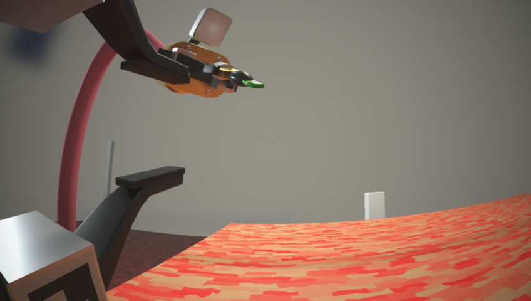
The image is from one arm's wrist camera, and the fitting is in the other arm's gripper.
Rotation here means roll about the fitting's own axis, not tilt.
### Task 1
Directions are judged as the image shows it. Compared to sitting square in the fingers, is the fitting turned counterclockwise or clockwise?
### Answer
counterclockwise
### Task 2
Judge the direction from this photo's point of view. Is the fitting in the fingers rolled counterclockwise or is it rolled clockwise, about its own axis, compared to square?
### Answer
counterclockwise
